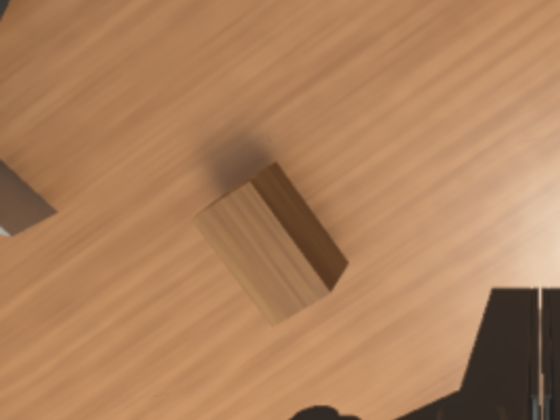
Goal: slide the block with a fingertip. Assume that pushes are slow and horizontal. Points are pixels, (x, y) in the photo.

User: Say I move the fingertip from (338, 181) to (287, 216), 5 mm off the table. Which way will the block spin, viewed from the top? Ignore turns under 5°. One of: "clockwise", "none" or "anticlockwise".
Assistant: anticlockwise
